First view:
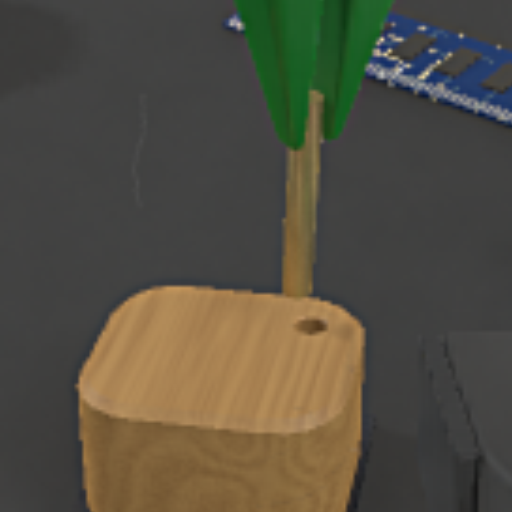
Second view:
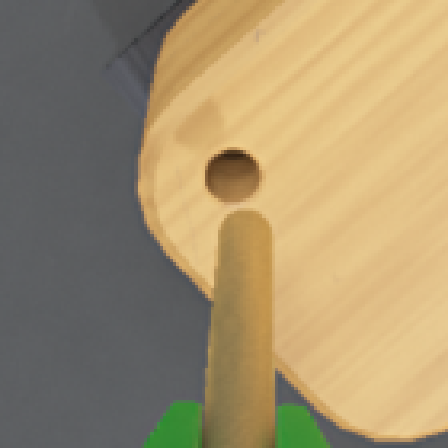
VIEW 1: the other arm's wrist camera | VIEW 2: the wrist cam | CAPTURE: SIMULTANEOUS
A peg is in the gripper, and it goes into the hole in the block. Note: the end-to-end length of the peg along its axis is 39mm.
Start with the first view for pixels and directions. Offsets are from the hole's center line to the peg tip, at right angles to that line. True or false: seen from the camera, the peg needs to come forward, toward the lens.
True
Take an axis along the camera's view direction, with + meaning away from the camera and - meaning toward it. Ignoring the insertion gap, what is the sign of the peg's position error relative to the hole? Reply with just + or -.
+
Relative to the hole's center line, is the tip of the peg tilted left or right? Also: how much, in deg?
Left, 2°
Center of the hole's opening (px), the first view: [310, 324]
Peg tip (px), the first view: [296, 291]
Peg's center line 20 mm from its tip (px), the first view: [302, 194]
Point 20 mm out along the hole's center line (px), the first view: [312, 228]
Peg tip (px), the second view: [245, 236]
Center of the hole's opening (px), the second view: [232, 178]
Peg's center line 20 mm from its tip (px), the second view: [241, 355]
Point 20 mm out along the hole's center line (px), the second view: [230, 290]
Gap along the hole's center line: 6.4 mm
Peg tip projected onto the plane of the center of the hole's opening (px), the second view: [245, 202]
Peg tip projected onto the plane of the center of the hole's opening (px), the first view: [296, 320]
